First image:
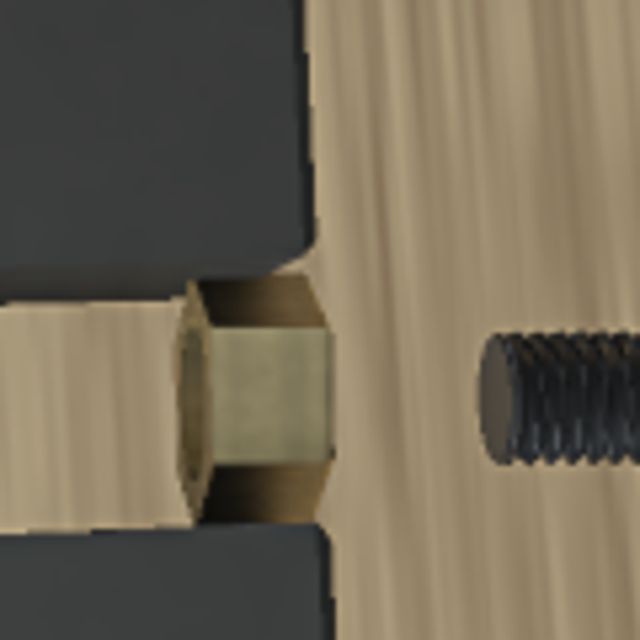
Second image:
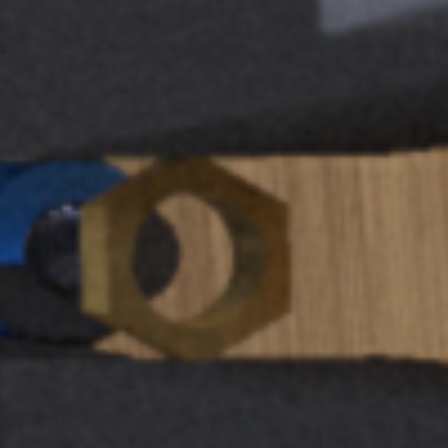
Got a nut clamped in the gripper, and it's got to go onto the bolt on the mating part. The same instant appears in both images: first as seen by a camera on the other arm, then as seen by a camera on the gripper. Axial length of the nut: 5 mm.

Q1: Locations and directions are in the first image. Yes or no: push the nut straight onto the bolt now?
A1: Yes. It's lined up and straight, so push it straight on.
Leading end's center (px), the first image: (311, 400)
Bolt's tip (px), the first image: (494, 398)
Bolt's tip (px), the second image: (131, 253)
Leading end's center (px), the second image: (168, 256)
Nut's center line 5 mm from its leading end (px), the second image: (197, 259)
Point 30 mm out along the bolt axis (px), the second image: (320, 265)
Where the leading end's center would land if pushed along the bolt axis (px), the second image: (126, 254)
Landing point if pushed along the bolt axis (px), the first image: (495, 398)
